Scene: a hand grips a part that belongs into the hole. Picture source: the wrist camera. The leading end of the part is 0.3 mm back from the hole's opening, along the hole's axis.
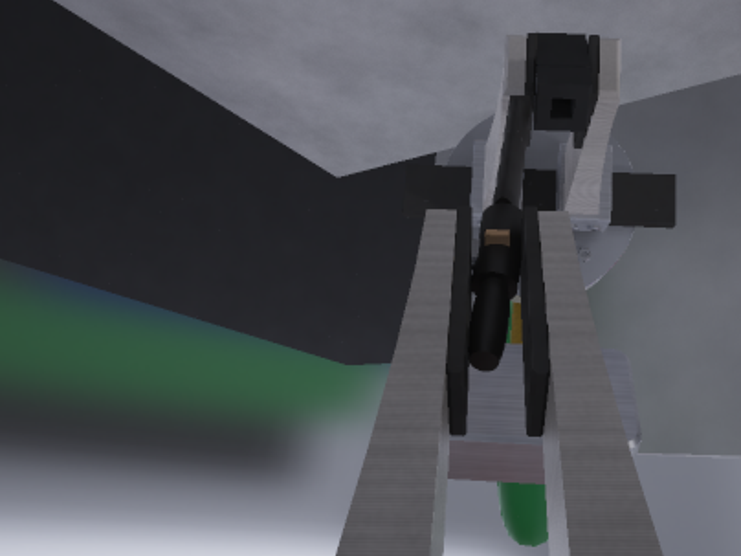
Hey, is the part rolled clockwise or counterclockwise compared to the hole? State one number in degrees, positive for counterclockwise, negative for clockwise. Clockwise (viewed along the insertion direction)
+3
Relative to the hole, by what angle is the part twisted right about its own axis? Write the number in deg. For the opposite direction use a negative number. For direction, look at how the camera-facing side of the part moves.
-3
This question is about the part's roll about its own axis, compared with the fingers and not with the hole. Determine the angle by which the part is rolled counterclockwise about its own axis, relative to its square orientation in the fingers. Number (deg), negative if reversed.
+3
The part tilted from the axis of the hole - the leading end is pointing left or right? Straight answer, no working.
Right
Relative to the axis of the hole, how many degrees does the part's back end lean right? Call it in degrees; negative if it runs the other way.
-3
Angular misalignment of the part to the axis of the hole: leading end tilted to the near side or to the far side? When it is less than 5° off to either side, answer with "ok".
ok
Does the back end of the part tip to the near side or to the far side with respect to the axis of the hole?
Far side
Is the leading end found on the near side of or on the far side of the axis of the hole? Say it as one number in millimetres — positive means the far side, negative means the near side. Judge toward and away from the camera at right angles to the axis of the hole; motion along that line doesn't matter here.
-1.7
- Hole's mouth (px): (562, 109)
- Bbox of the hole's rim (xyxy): [550, 98, 574, 119]
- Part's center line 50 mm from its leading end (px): (493, 292)
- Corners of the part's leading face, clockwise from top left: (510, 94), (530, 95), (530, 112), (510, 111)
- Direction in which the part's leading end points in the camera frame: [0.11, -0.70, 0.70]
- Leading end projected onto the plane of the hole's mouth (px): (520, 102)
